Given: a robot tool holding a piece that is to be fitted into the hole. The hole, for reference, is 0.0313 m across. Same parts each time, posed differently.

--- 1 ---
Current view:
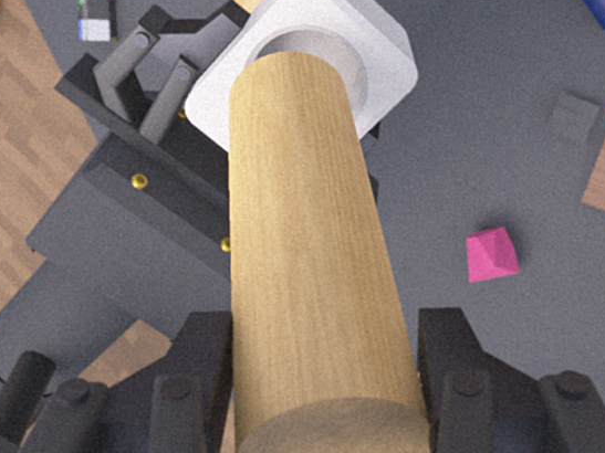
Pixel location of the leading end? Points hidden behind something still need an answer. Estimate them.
[288, 102]

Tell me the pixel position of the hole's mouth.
[304, 86]

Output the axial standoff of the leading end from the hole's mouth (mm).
14 mm

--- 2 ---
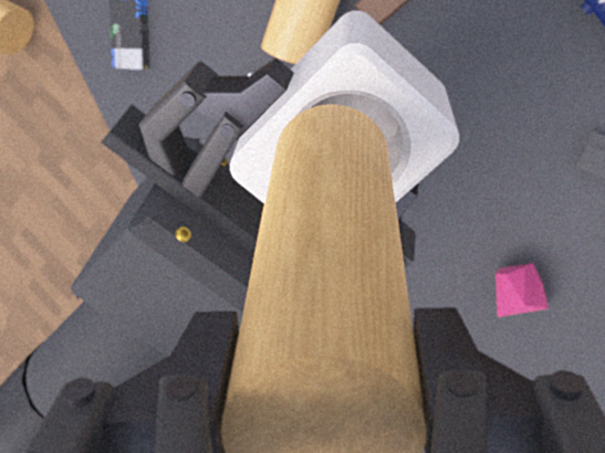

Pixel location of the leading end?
[331, 156]

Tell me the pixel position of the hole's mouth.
[348, 147]

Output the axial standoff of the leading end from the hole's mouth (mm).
9 mm

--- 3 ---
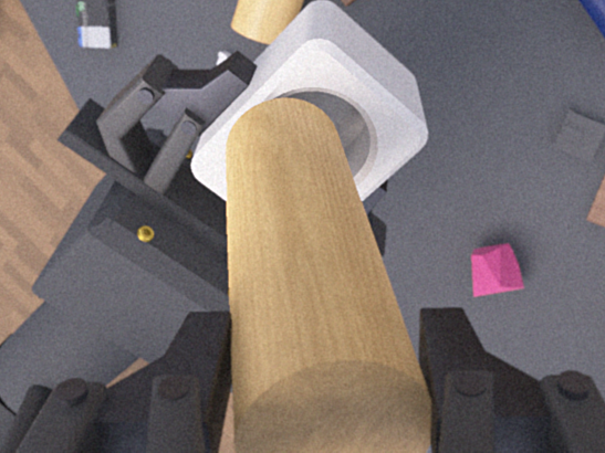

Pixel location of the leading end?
[282, 150]

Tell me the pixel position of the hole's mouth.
[313, 146]

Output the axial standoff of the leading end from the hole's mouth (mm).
3 mm

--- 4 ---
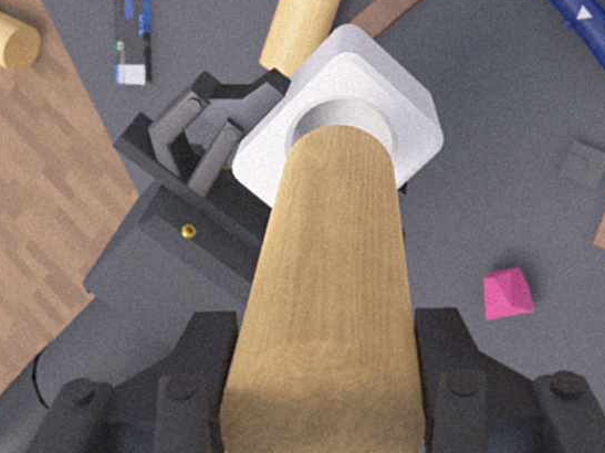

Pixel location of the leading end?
[338, 177]

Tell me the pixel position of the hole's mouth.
[341, 148]

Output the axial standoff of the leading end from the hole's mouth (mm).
25 mm

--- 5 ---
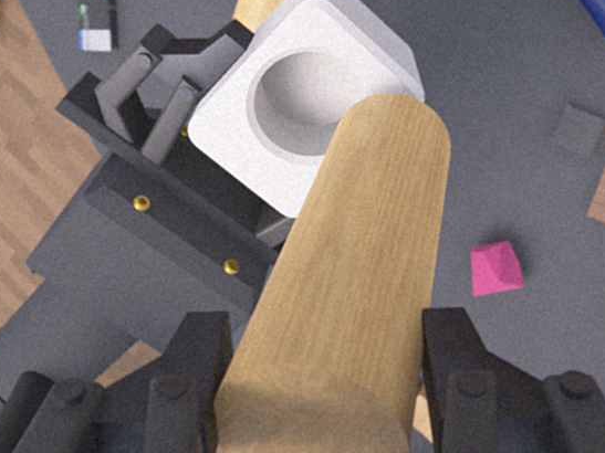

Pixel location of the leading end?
[392, 145]

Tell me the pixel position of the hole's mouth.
[310, 108]

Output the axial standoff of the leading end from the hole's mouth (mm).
8 mm
